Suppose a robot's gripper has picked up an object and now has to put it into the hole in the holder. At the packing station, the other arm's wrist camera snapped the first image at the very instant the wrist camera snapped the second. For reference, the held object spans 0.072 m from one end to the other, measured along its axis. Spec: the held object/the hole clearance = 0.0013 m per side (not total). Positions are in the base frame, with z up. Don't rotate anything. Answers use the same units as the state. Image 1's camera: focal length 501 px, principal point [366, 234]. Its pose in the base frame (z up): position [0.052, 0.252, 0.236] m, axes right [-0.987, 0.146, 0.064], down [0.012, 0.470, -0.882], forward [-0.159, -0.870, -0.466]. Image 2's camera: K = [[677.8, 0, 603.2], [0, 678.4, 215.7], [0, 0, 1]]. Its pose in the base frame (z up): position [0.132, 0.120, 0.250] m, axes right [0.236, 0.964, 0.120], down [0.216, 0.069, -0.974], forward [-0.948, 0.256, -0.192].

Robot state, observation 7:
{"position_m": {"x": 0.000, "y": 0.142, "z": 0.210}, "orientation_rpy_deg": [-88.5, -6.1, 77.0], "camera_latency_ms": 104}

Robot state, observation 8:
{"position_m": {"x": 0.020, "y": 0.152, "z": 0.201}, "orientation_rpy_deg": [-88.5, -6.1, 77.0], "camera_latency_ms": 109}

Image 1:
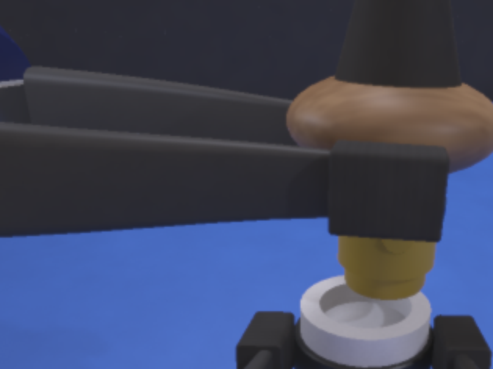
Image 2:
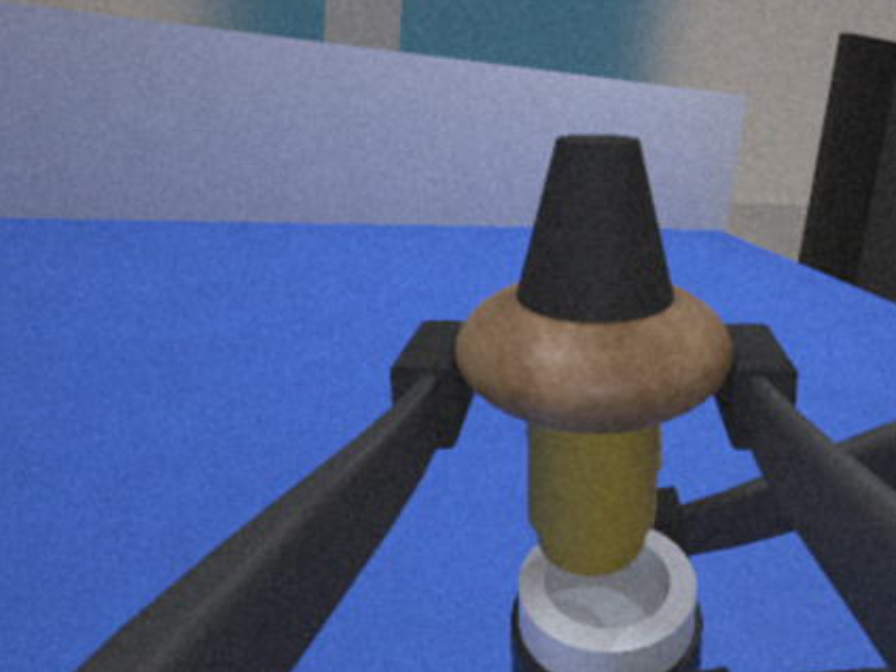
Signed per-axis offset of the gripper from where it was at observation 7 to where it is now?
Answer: {"x": 0.020, "y": 0.010, "z": -0.009}
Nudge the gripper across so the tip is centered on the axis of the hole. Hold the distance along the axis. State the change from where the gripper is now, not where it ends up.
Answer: {"x": 0.005, "y": 0.002, "z": 0.000}
